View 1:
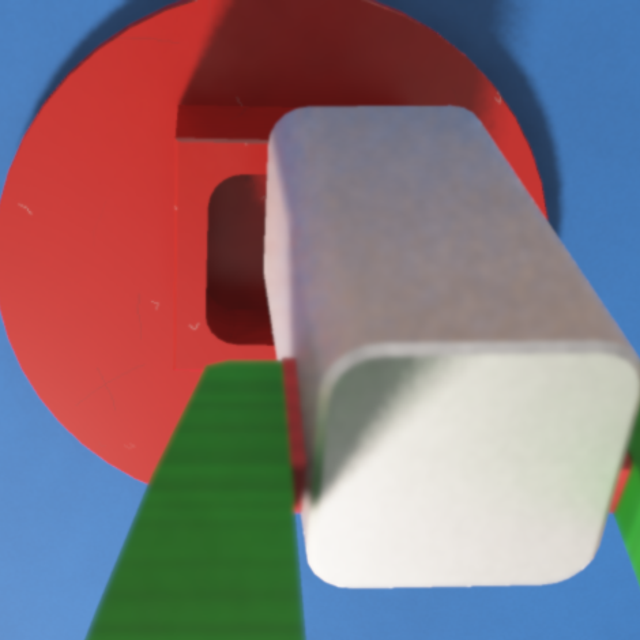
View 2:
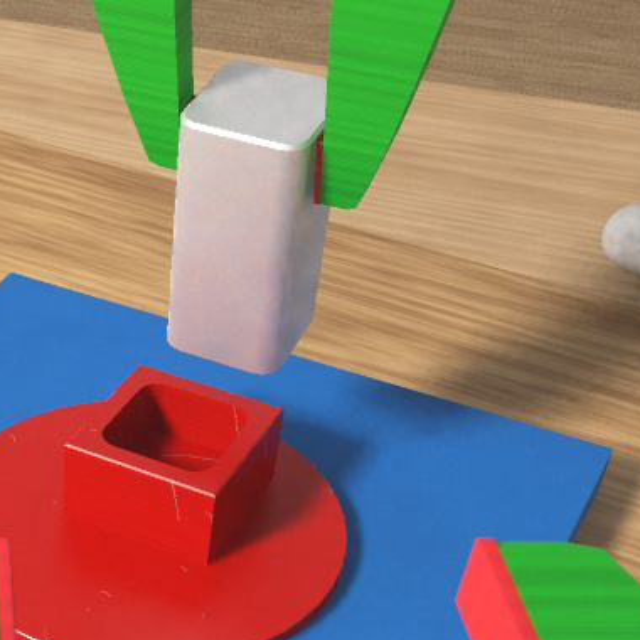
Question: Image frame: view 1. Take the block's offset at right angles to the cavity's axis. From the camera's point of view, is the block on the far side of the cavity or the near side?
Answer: The near side
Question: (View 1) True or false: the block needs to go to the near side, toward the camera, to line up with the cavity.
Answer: False
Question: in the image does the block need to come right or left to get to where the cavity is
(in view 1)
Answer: left
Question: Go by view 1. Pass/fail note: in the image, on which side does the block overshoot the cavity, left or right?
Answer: Right
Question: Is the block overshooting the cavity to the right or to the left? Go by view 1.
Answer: right
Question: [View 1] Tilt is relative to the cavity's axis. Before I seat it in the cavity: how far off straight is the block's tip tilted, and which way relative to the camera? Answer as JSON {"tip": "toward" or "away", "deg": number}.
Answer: {"tip": "toward", "deg": 6}
